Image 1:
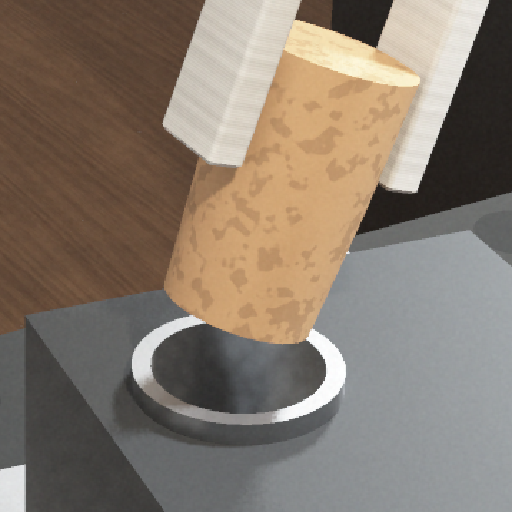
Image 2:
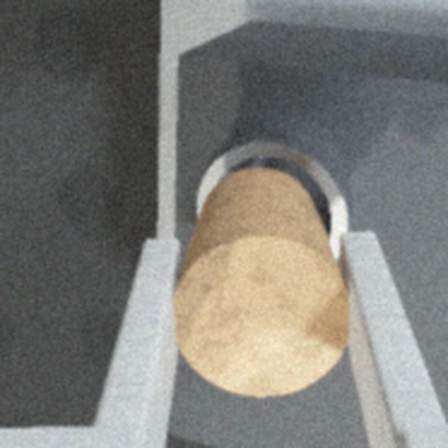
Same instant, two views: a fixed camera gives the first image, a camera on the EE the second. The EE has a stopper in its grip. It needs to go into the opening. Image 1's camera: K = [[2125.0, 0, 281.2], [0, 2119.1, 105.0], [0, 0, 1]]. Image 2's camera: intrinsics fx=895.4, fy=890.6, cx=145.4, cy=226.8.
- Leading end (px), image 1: (236, 308)
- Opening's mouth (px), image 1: (238, 365)
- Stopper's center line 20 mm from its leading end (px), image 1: (277, 196)
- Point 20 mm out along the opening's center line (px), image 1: (244, 257)
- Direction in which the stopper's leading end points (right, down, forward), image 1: [-0.33, 0.92, 0.23]
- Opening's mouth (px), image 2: (269, 217)
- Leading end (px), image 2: (257, 223)
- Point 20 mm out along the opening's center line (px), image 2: (238, 250)
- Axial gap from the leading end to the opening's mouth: 9.5 mm
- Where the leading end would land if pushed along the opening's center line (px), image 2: (271, 208)
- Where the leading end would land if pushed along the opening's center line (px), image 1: (234, 358)
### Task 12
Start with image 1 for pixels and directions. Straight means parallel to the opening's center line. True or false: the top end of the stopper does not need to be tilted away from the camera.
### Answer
True
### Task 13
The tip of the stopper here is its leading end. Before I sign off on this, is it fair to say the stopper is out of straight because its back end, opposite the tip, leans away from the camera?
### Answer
Yes
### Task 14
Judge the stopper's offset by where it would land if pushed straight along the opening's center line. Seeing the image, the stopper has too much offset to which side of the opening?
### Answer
The left
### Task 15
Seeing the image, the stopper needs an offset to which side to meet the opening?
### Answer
The right
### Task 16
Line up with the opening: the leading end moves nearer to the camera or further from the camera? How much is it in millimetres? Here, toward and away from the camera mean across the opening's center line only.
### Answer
2.1 mm nearer
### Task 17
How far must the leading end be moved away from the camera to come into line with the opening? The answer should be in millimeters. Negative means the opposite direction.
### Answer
-2.1
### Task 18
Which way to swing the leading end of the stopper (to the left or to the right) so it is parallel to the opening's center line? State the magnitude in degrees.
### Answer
16° right
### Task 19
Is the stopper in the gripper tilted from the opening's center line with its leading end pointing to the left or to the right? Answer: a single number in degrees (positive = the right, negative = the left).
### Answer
-16
